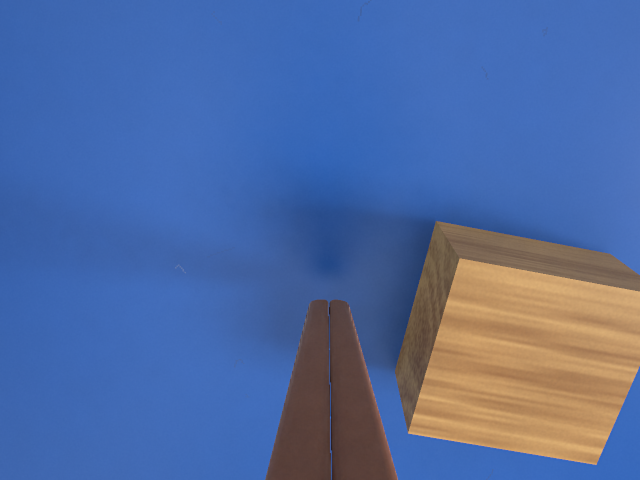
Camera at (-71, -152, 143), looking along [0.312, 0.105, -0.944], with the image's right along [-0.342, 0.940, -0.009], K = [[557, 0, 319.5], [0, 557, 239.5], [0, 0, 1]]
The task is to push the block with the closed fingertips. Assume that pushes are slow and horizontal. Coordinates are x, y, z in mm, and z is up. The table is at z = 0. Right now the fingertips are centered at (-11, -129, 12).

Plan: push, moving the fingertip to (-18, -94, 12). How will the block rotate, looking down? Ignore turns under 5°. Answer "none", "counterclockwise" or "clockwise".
none

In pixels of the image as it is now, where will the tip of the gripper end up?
(463, 325)

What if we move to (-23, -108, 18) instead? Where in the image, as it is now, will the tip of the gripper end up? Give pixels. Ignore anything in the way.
(427, 304)

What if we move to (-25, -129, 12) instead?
(347, 260)

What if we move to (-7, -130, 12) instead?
(319, 318)

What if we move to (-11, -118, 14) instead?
(369, 324)

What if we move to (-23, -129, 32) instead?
(348, 300)
